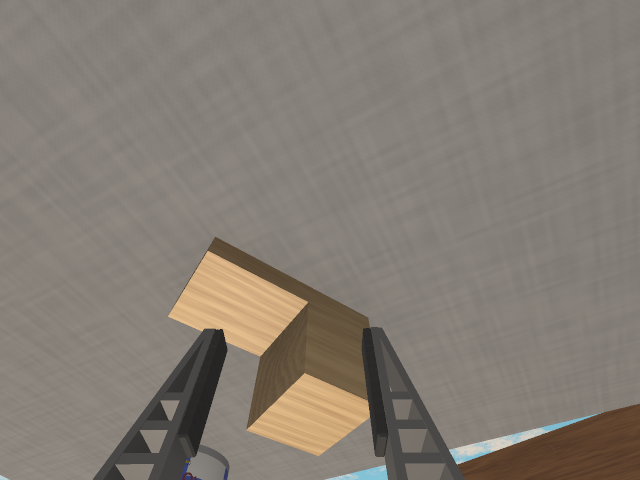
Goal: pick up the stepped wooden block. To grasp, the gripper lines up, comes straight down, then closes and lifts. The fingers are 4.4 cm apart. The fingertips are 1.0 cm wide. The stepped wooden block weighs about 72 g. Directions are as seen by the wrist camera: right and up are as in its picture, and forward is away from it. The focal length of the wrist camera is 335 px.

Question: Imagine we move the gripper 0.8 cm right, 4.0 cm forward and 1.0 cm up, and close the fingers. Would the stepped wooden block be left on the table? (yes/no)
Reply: yes

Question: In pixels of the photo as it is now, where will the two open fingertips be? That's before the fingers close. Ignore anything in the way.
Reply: [270, 290] and [369, 289]

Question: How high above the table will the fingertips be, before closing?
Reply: 1.8 cm
